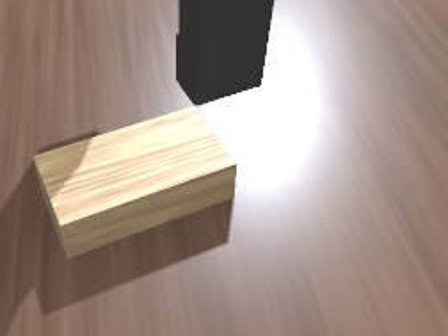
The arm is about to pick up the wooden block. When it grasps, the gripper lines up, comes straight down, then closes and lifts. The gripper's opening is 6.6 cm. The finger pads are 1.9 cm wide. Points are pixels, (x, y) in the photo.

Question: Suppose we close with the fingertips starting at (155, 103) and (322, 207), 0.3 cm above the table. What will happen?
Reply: It slips out as the fingers close.
